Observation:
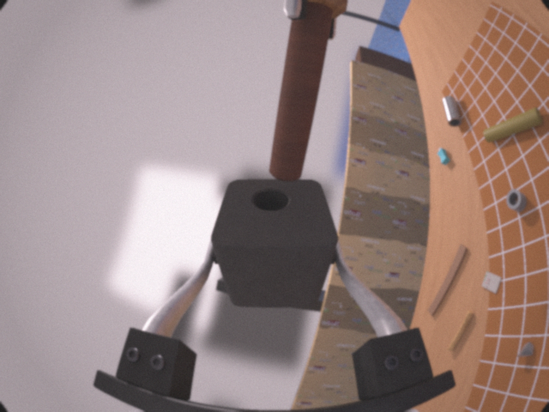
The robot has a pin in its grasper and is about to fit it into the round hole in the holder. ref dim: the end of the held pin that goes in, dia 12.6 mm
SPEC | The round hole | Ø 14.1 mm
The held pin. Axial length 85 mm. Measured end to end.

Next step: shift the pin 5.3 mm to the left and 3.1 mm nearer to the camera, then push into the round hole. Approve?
No. Tilt the pin's back end 8° to the left and 2° nearer to the camera, pivoting on its tip. Then make that move, and push it straight in.
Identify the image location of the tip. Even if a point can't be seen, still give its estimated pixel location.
(284, 175)
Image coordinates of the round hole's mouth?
(270, 198)
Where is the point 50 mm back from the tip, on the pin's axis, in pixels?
(308, 40)
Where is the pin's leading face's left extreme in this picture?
(271, 173)
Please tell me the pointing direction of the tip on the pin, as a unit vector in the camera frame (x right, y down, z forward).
[-0.13, 0.82, 0.56]
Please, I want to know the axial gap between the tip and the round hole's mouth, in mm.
8.9 mm
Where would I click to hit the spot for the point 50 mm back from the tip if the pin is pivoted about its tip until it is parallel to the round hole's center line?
(287, 37)
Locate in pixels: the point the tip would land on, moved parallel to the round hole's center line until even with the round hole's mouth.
(284, 194)
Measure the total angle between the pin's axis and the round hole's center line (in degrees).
8°
